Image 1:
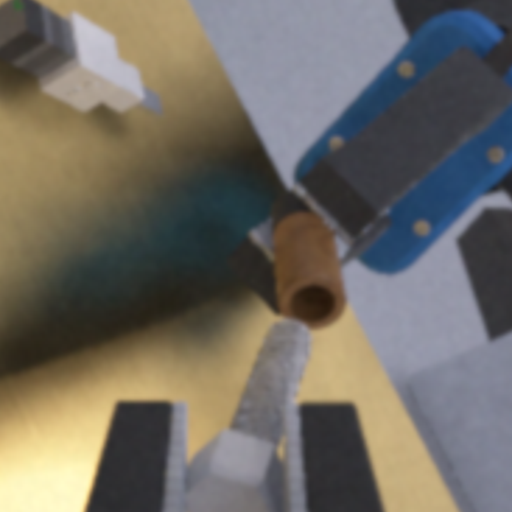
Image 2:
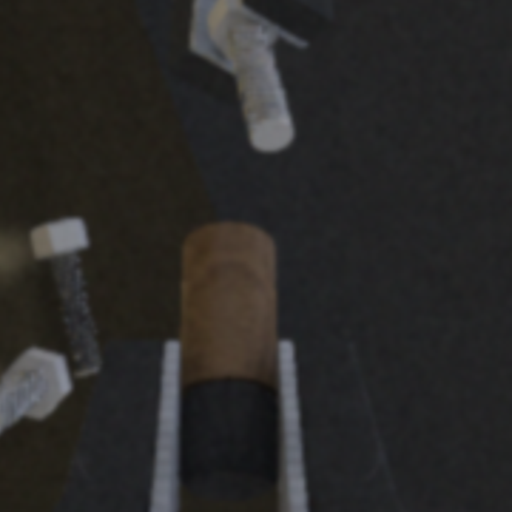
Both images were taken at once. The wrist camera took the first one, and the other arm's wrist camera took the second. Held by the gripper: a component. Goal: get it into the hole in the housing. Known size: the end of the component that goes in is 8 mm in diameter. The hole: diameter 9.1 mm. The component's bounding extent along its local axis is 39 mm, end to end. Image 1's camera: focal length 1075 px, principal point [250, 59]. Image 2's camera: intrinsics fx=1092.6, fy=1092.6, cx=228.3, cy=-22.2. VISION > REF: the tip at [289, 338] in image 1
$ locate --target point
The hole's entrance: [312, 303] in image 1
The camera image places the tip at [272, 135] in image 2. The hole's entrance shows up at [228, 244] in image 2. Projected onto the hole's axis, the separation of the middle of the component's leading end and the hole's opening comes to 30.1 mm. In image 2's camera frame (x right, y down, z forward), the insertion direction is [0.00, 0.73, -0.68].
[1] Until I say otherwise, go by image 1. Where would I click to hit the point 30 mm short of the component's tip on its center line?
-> [244, 464]
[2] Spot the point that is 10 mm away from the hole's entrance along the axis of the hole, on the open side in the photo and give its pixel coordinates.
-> [317, 336]
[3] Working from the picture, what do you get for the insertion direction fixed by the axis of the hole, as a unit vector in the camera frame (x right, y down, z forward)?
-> [-0.03, -0.40, 0.92]
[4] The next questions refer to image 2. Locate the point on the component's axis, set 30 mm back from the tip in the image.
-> [247, 37]
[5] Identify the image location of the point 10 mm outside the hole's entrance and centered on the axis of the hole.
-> [228, 186]
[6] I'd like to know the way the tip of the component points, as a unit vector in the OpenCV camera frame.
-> [0.13, 0.53, -0.83]
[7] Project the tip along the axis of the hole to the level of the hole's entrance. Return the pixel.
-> [277, 291]
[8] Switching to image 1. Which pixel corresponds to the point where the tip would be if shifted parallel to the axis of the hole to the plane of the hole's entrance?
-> [279, 237]
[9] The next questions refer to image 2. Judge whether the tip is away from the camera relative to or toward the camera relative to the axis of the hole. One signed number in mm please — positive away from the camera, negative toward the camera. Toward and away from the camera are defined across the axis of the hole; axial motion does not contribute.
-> 15.1
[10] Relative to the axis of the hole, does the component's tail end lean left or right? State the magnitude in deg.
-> left, 8 deg
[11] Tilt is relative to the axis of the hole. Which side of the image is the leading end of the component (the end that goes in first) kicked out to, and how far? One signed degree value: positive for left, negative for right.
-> -8°
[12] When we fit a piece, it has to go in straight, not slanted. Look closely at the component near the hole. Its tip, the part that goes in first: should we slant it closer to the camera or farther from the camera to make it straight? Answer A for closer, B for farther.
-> B
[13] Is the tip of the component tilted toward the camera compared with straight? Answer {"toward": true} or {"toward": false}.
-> {"toward": true}
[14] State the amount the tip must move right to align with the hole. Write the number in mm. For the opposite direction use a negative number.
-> -7.3
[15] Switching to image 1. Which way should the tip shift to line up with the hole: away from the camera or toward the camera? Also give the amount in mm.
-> away, 16.1 mm
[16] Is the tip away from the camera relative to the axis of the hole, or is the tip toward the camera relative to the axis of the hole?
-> toward
